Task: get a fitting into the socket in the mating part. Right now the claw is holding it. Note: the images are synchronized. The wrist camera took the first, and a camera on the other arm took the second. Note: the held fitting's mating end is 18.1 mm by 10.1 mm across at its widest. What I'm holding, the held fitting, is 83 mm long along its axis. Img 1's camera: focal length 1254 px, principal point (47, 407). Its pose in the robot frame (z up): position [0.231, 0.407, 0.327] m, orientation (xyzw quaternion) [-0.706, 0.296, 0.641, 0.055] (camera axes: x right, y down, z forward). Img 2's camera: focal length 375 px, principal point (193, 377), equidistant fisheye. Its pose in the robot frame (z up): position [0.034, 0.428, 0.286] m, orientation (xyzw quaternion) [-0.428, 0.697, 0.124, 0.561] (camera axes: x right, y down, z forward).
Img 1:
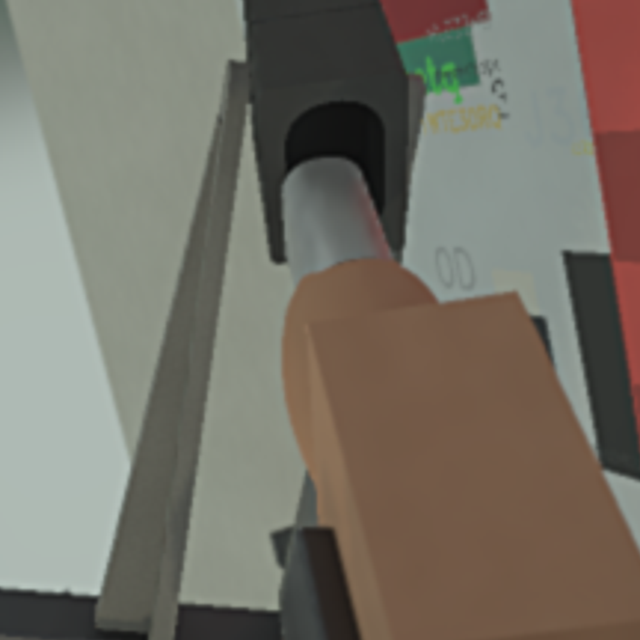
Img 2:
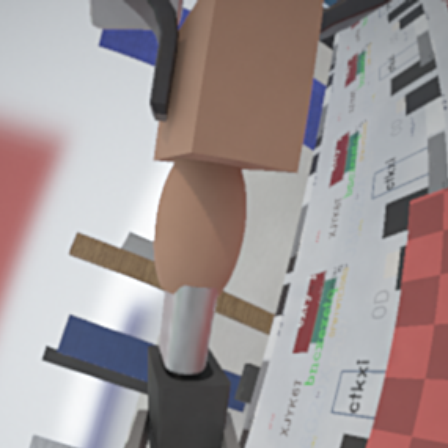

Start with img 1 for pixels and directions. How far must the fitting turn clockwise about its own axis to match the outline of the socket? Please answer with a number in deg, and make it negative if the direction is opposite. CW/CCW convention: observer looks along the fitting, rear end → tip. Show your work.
Across its tip, its midline runs from (284, 221) to (360, 209)
Matched to the socket, that would run from (284, 220) to (360, 209)
So it's rolled about 1° counterclockwise
Answer: 1
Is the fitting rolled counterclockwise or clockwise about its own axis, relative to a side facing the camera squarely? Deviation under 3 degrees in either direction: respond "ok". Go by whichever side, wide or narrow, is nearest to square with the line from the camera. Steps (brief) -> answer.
Across its tip, its midline runs from (284, 221) to (360, 209)
Square to the camera, that would run from (286, 227) to (359, 202)
So it's rolled about 12° clockwise
Answer: Clockwise
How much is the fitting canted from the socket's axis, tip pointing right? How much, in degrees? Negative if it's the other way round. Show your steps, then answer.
Tip at (322, 215)
50 mm back along its center line: (413, 504)
If it were straight, that would be at (380, 488)
The difference has a component of 28.6 px right
At about 10.4 px/mm, that's 28.6 / 10.4 = 2.8 mm
Its rear end leans asin(2.8 / 50) = 3° that way, so its tip points left
Answer: -3
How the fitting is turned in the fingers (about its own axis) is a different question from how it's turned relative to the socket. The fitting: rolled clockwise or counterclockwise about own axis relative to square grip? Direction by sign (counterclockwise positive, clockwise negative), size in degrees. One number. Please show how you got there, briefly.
Across its tip, its midline runs from (284, 221) to (360, 209)
Square in the fingers, that would run from (285, 216) to (359, 213)
So it's rolled about 9° counterclockwise
Answer: 9
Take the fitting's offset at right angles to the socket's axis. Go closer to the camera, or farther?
Closer.
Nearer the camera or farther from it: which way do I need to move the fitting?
Nearer the camera.
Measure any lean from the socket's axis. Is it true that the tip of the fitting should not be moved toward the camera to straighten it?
Yes
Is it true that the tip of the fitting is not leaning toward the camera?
No
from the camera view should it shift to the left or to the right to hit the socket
to the right
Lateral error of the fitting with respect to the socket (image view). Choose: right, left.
Left
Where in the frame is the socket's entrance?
(335, 174)
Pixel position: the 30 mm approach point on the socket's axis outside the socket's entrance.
(368, 313)
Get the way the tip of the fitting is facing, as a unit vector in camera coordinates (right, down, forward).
[-0.02, -0.69, 0.73]
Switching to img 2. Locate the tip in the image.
(180, 356)
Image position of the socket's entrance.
(185, 363)
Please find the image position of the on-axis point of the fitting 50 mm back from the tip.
(209, 153)
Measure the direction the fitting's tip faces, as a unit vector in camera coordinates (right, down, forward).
[-0.13, 0.86, 0.49]
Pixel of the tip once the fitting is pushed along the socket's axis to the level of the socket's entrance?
(180, 369)
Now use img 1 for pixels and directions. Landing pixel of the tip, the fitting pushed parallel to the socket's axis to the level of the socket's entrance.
(319, 200)
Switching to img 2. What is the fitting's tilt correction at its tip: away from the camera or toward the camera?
The tip needs 2° toward the camera.
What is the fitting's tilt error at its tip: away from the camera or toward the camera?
The tip is off by 2° away from the camera.
